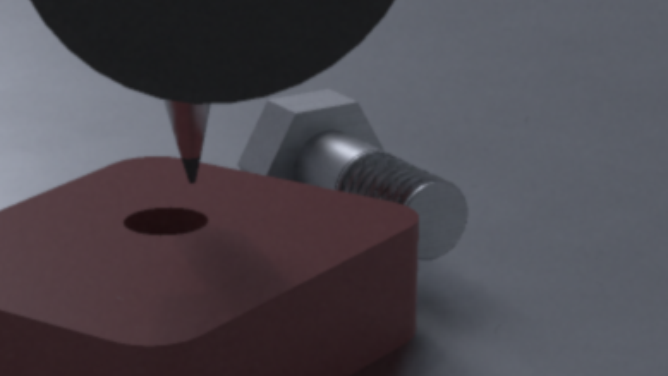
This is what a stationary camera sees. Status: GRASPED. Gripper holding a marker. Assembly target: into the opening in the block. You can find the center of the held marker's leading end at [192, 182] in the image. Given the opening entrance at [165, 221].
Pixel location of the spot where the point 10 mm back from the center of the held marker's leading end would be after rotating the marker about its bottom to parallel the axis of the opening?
[191, 139]

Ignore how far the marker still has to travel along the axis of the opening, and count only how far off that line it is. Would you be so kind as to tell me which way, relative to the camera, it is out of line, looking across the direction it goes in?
Away from the camera

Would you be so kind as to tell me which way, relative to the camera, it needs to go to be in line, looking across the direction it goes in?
Toward the camera

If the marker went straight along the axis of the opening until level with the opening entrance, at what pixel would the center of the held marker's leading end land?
[193, 217]

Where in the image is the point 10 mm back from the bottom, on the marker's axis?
[189, 138]

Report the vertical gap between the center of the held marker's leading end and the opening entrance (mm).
8.2

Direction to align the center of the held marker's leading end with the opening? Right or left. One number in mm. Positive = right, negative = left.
-6.1

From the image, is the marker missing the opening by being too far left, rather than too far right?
No

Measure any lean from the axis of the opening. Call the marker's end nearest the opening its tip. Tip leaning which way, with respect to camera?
Toward the camera.

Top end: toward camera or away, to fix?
toward
